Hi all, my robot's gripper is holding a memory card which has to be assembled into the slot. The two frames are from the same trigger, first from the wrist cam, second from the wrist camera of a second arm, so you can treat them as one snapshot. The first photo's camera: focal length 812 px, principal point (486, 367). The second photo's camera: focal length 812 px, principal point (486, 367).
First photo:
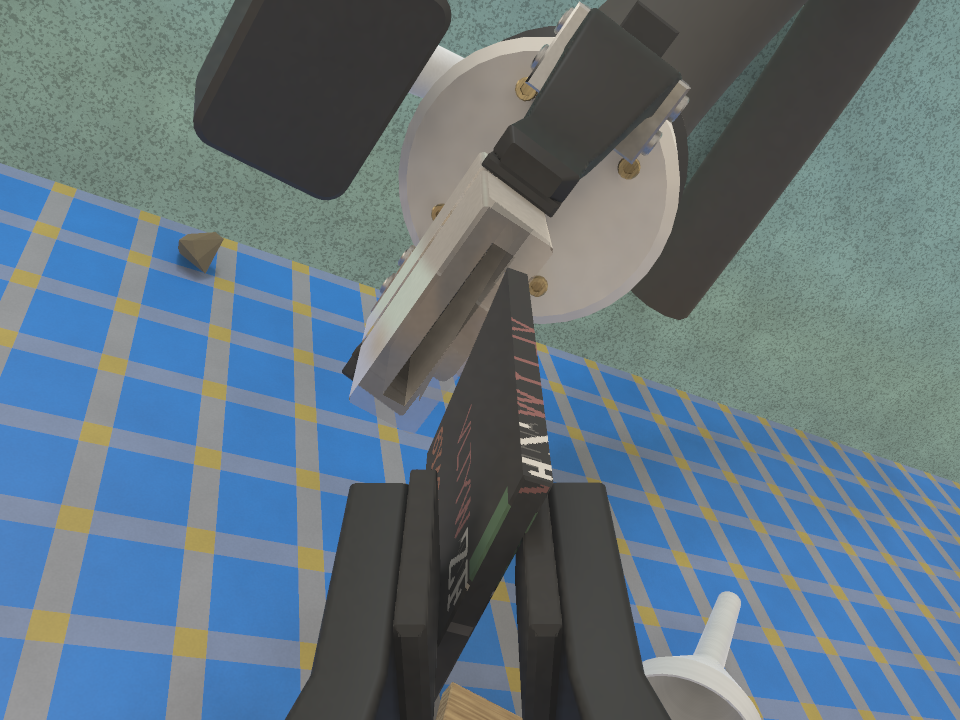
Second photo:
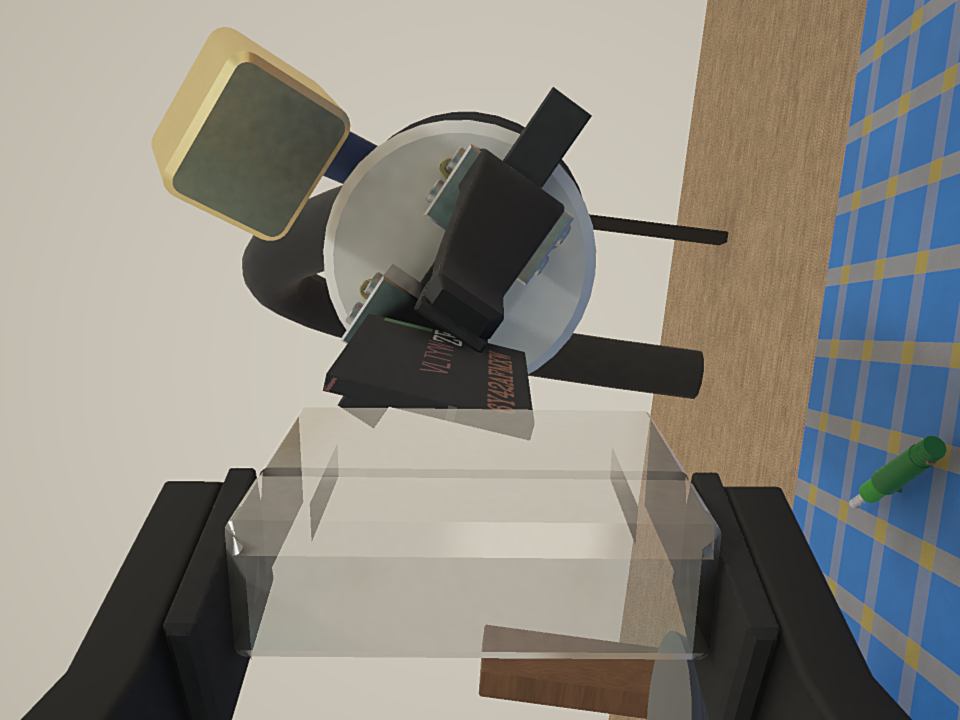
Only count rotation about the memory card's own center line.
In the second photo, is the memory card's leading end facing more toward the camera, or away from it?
toward
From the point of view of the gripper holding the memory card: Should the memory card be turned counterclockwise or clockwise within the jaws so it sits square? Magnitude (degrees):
counterclockwise, 21°
